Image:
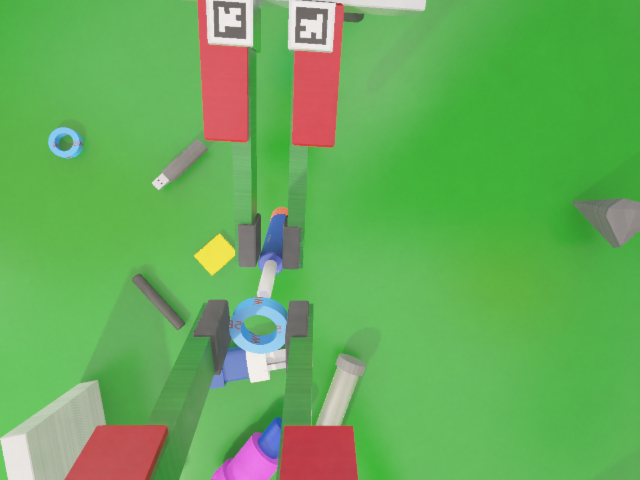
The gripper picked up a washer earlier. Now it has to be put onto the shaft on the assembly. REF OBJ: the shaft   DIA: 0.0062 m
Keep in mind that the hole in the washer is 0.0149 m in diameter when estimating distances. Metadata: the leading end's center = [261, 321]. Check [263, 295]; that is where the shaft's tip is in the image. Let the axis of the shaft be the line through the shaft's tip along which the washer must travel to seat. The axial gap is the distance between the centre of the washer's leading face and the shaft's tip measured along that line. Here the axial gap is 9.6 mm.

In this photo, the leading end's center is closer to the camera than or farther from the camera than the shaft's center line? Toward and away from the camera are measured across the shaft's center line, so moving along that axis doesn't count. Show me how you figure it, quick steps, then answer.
Leading end at [261, 321], shaft at [263, 295]
Gap along the axis ≈ 9.6 mm
Pushed straight on, it lands at [264, 307]
Its miss has a component of 12.0 px farther from the camera
Scale that way ≈ 1.9 px/mm
Offset = 12.0 / 1.9 = 6.3 mm
Final answer: Farther
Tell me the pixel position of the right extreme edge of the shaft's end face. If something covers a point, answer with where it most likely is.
[268, 296]
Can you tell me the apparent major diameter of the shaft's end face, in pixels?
10 px
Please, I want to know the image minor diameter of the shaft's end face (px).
9 px
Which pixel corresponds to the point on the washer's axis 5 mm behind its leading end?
[259, 328]
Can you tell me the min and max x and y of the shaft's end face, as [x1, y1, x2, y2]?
[258, 290, 269, 299]
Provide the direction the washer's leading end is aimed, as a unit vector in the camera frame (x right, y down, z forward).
[0.00, -0.41, 0.91]
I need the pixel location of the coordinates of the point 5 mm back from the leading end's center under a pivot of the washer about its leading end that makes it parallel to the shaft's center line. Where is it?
[259, 328]
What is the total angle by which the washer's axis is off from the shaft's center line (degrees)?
1 degree
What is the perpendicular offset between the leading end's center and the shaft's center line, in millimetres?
6.5 mm
